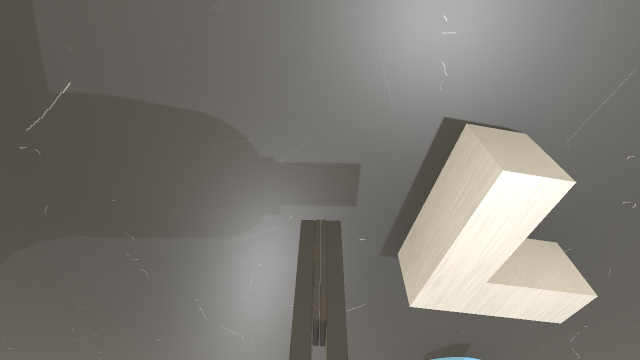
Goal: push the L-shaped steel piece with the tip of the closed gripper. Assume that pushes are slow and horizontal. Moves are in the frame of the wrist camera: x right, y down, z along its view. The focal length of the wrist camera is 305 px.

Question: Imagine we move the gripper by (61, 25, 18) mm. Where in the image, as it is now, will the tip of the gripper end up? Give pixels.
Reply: (458, 281)

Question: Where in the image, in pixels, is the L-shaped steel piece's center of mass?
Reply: (483, 248)

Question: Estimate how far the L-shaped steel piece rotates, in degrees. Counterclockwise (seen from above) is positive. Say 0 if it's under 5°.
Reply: 18

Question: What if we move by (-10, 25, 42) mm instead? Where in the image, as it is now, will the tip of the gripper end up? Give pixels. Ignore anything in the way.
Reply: (300, 266)

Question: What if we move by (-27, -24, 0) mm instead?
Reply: (251, 170)

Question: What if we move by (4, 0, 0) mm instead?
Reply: (332, 233)

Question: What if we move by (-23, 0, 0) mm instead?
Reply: (260, 233)

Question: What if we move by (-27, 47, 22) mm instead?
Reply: (261, 329)
